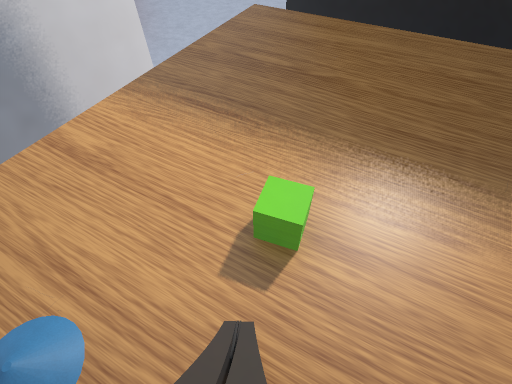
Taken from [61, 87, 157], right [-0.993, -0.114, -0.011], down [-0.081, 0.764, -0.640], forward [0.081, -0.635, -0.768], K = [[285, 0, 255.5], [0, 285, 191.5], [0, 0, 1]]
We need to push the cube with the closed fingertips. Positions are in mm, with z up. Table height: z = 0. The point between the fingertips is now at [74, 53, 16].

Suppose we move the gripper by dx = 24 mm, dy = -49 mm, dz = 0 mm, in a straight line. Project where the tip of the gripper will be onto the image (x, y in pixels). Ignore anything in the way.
[210, 233]

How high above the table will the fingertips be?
16 mm

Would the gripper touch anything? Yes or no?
No
